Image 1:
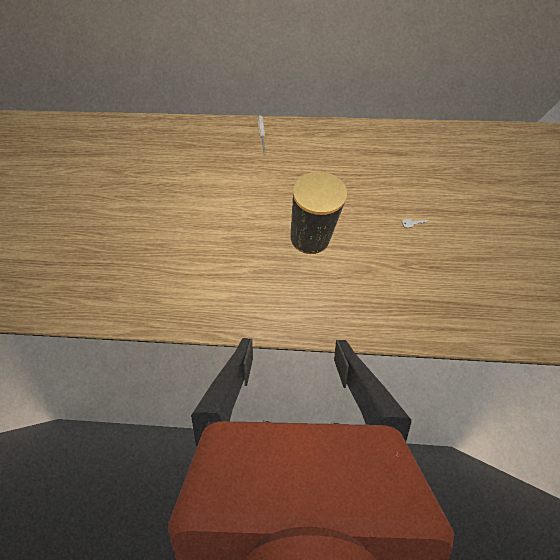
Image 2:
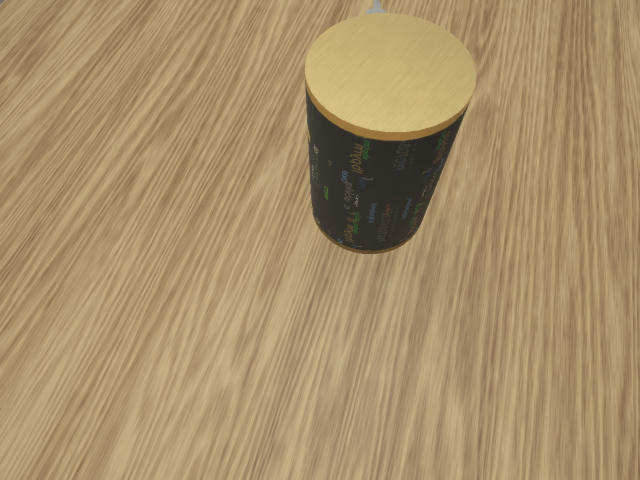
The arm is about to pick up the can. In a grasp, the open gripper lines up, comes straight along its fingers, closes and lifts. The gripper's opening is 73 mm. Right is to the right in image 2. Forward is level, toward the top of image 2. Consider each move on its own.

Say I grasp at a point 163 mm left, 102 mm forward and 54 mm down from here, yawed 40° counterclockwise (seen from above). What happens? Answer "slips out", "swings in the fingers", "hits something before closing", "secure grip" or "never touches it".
slips out

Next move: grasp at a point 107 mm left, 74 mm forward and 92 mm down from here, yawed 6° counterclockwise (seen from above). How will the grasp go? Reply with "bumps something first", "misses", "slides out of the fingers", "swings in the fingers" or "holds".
misses

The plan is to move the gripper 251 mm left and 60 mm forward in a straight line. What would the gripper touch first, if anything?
Nothing
